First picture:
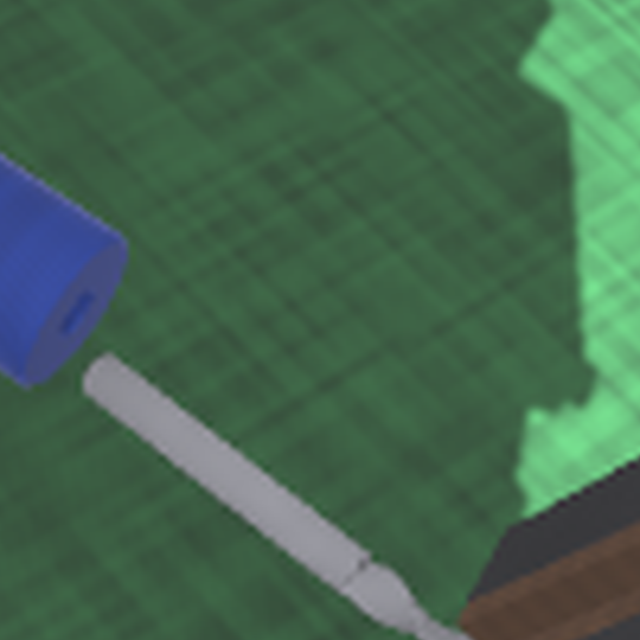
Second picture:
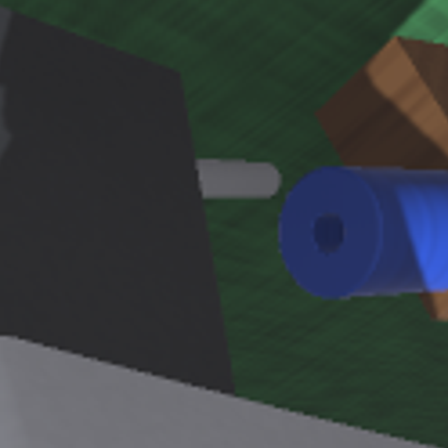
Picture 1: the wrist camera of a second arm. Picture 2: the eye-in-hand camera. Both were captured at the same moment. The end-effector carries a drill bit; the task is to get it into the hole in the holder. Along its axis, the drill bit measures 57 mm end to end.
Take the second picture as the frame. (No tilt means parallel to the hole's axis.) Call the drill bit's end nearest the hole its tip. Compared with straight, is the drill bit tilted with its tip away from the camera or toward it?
It's tilted with its tip away from the camera.
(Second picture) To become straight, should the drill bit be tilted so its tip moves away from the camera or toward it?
It should be tilted so its tip moves toward the camera.
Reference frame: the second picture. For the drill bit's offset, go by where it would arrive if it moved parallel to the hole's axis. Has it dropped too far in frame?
No
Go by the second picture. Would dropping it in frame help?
Yes
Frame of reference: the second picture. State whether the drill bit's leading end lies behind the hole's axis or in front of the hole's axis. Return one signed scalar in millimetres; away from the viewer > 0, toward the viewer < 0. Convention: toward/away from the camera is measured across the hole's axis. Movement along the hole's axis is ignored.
+6
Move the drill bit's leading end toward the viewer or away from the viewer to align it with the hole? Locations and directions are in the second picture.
toward
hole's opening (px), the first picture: (77, 313)
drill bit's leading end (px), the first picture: (95, 371)
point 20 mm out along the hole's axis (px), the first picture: (308, 470)
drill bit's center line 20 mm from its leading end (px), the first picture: (299, 530)
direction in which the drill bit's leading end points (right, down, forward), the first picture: [-0.70, -0.53, 0.48]
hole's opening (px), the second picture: (327, 232)
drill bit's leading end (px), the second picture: (266, 180)
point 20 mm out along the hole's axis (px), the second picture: (188, 233)
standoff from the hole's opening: 1 mm
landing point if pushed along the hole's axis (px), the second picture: (276, 180)
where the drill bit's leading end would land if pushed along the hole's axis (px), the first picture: (79, 360)
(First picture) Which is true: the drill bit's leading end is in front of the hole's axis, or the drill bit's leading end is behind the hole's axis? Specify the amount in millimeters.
8 mm behind
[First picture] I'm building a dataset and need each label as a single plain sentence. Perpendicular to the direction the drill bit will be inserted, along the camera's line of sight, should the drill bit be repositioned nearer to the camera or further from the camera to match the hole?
It should be repositioned nearer to the camera.
